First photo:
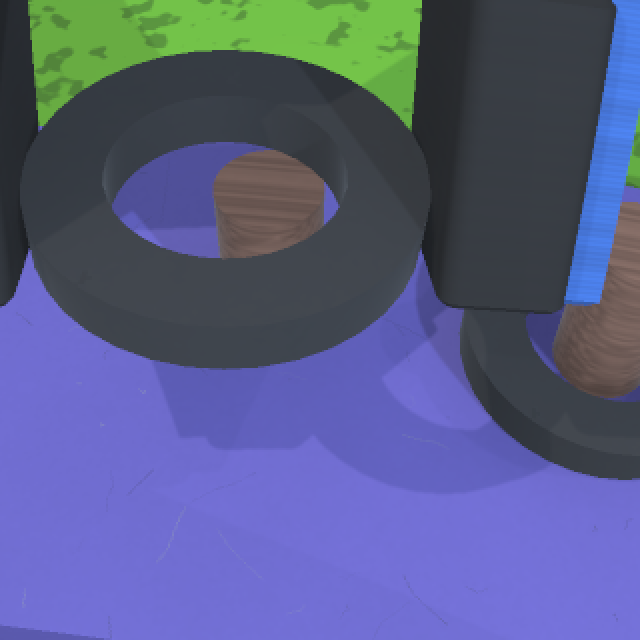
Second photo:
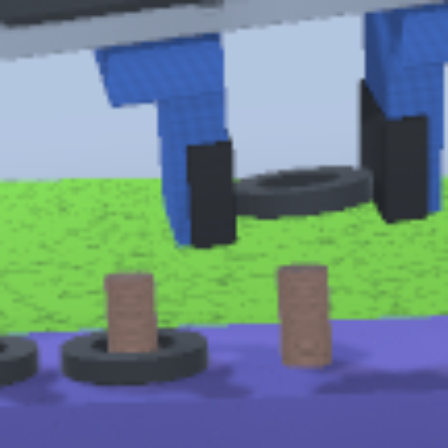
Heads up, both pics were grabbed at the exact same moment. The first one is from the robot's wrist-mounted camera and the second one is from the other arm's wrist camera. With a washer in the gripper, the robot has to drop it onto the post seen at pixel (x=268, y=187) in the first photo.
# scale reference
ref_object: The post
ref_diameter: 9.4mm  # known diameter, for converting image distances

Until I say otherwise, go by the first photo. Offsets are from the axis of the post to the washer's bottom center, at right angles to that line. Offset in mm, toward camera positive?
12.4 mm
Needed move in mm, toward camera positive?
-12.4 mm
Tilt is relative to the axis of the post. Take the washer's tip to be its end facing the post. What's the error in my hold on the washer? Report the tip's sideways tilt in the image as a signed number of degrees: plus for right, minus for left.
-3°
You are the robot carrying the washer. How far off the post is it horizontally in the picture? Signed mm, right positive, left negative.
-3.5 mm
